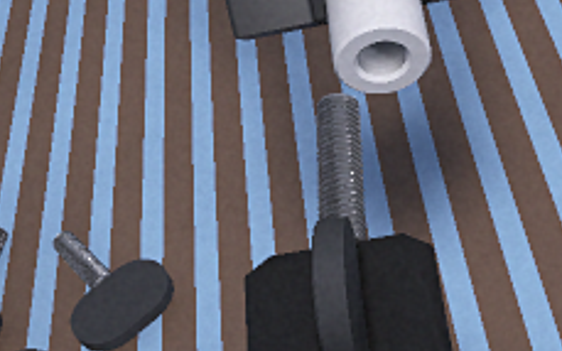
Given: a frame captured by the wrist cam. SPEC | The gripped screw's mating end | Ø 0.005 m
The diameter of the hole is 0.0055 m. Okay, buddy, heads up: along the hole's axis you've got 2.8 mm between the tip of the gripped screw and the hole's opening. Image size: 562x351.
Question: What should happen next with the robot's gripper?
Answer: Swing the gripped screw's back end 4° right and 5° towards the camera, pivoting on its tip. Move the gripped screw 5.7 mm right and 3.0 mm towards the camera. Then push it straight in.
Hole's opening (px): [382, 62]
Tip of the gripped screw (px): [338, 105]
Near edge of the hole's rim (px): [380, 44]
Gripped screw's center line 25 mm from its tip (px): [344, 308]
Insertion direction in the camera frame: [-0.09, -0.76, 0.64]
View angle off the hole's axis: 45°
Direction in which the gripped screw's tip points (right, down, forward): [-0.02, -0.82, 0.57]
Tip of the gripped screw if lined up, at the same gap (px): [385, 79]
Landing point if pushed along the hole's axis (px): [335, 87]
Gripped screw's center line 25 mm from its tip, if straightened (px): [361, 295]
